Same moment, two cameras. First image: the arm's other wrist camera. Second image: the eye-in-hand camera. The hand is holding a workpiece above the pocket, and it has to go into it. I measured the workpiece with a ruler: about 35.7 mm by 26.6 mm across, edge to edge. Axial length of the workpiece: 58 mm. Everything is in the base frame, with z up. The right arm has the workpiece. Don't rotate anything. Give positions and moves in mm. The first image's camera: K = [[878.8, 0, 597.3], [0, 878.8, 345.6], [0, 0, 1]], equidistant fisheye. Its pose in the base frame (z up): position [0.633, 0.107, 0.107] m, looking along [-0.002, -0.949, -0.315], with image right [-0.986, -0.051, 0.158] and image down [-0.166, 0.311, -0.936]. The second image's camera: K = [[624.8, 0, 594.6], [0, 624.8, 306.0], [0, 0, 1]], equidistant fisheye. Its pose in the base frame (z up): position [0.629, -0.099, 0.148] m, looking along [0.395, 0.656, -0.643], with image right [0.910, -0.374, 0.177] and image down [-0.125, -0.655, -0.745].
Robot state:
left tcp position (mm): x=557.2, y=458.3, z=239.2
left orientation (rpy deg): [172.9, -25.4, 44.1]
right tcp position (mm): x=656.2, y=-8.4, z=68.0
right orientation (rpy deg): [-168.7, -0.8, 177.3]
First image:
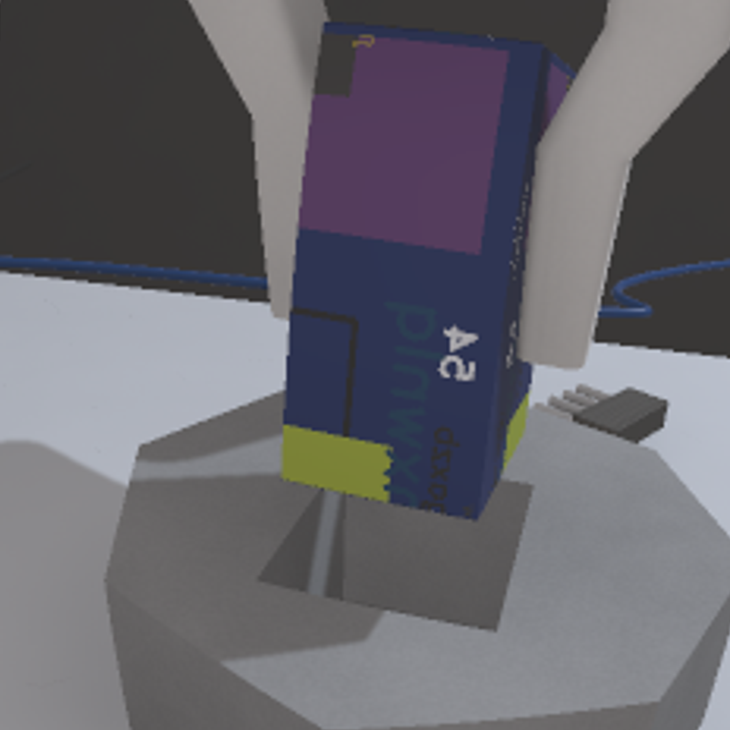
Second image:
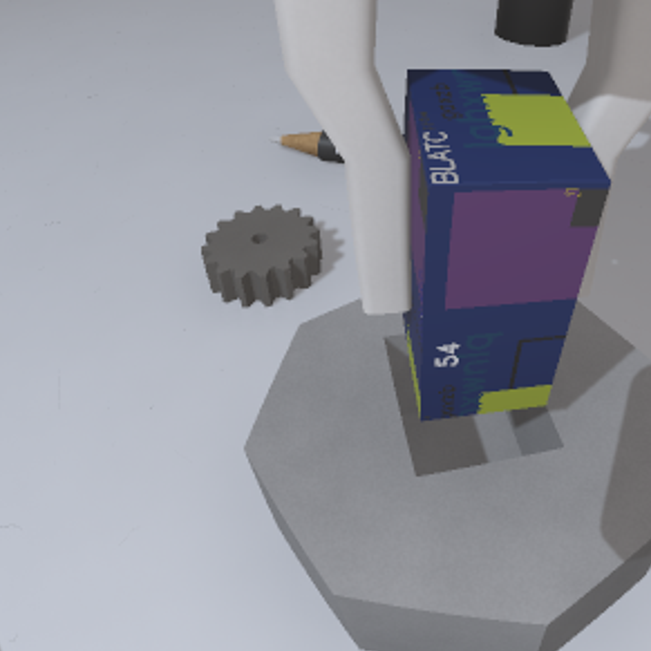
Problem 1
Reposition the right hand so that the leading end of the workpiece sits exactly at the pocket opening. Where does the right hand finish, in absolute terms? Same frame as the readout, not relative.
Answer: x=656.3, y=-9.5, z=54.8
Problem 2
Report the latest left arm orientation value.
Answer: [172.9, -25.4, 44.1]
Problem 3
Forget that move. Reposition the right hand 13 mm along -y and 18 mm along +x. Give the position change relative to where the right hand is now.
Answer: x=18.0, y=-13.0, z=0.0
